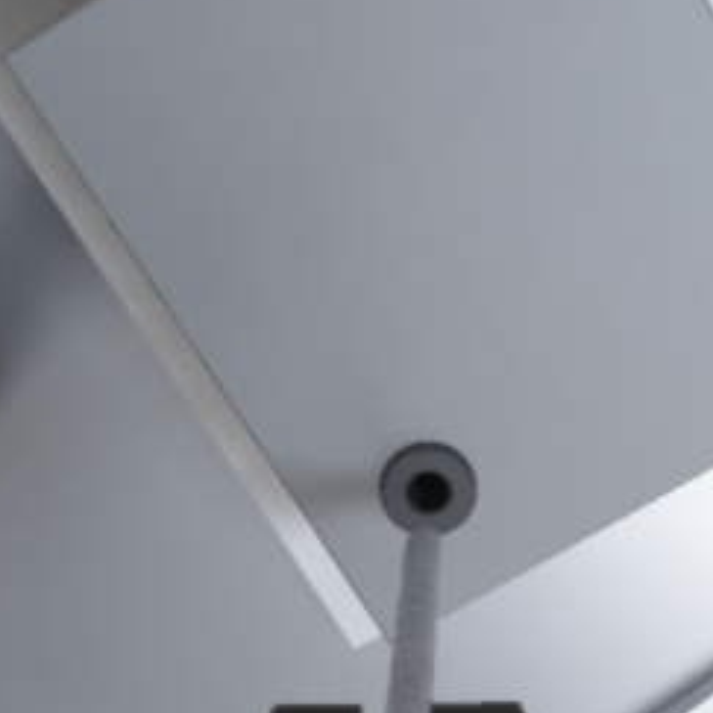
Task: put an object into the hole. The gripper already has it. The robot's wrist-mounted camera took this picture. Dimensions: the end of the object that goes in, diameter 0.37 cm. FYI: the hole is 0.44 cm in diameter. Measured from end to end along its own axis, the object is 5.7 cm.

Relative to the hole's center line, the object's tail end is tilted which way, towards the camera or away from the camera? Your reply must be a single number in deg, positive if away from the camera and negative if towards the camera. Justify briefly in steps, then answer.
If it were straight, the object would be seen about 23° from end-on
It's seen about 25° from end-on
Its tail end leans 25 - 23 = 2° away from the camera, so its tip points towards the camera
=> 2

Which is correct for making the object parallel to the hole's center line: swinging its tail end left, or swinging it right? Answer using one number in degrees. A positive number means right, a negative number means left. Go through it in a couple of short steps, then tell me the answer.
Tip at (426, 522)
30 mm back along its center line: (411, 681)
If it were straight, that would be at (434, 665)
The difference has a component of 24.7 px left
At about 12.37 px/mm, that's 24.7 / 12.37 = 2.0 mm
Its tail end leans asin(2.0 / 30) = 4° that way, so its tip points right
=> 4

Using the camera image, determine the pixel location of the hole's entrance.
(428, 493)

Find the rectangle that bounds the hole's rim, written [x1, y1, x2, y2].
[406, 472, 449, 513]

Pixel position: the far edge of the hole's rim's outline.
(429, 513)

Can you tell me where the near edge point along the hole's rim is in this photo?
(427, 472)

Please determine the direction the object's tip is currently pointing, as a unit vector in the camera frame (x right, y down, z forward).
[0.08, -0.32, 0.94]

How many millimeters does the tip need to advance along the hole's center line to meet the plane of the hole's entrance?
7.7 mm

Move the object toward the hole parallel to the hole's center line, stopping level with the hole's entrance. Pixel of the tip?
(425, 493)
